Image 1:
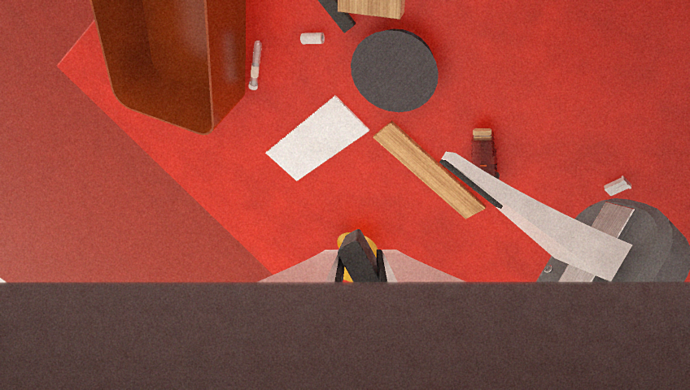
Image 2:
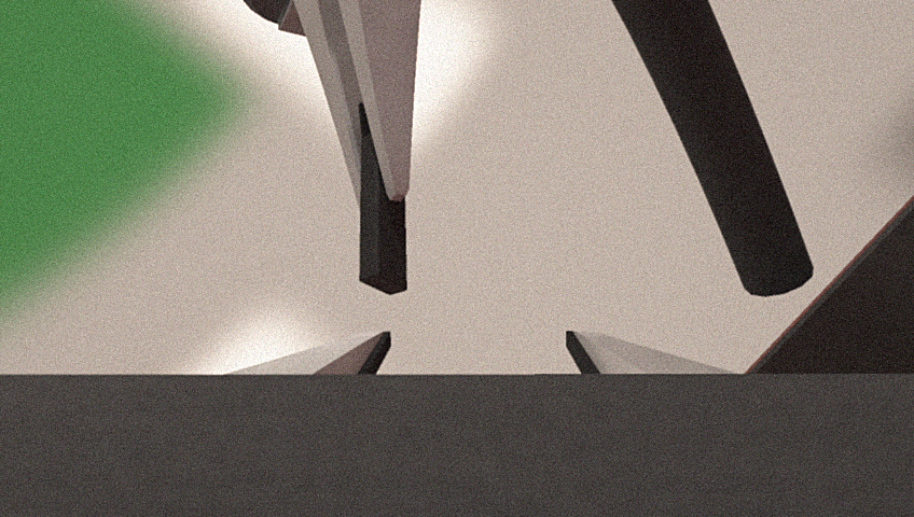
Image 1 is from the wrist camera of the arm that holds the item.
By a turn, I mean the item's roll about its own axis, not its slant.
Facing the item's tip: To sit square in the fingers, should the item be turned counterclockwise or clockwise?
Counterclockwise

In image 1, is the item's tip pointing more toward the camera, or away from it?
Away

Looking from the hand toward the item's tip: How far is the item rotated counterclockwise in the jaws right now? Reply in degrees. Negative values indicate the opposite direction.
29
